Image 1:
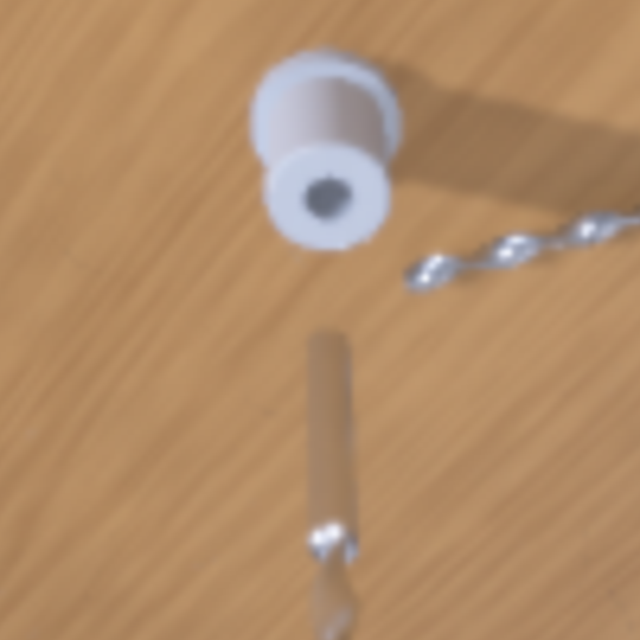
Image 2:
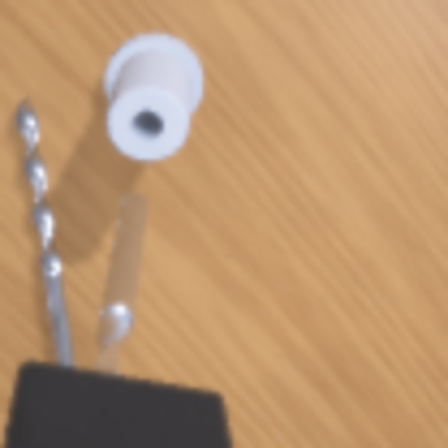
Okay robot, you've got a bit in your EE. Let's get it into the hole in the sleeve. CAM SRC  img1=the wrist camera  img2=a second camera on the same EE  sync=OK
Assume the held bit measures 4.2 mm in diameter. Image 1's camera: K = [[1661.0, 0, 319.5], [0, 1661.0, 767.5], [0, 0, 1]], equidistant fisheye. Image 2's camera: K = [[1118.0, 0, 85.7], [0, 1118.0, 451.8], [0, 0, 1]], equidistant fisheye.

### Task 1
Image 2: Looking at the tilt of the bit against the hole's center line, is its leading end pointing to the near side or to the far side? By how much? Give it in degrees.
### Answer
0°

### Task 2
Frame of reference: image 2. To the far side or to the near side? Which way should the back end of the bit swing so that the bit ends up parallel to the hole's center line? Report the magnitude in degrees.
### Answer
0°

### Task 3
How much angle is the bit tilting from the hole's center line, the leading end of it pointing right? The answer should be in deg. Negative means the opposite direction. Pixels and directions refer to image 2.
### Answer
0

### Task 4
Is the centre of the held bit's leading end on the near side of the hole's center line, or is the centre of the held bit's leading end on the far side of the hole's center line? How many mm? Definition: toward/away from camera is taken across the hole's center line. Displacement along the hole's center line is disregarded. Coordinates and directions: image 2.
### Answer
near side, 0.6 mm

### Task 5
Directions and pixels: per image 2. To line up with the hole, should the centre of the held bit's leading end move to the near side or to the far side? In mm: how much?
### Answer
far side, 0.6 mm

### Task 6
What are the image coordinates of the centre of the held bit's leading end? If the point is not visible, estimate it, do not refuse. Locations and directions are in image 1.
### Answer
(328, 343)

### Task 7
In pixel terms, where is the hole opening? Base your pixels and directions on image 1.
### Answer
(329, 199)

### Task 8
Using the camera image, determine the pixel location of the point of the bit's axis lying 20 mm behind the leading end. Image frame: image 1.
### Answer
(332, 470)

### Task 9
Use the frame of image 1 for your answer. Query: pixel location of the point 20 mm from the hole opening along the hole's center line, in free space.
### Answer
(332, 293)

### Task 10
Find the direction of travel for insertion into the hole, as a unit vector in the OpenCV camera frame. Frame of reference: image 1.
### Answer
[-0.01, -0.75, 0.66]

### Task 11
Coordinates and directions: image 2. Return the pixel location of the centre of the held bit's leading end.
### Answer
(135, 203)

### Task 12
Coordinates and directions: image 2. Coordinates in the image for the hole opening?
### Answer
(147, 125)

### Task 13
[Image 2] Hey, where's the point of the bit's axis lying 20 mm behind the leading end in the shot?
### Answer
(123, 275)

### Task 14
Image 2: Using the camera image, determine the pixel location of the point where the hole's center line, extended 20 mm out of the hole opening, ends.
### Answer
(138, 178)

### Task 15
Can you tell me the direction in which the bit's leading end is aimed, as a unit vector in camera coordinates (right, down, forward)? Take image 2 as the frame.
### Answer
[0.11, -0.66, 0.74]

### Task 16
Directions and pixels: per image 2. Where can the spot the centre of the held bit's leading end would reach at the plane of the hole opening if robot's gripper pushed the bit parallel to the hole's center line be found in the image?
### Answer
(148, 122)

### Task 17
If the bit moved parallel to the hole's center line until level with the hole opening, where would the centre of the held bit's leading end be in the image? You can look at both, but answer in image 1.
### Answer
(323, 199)
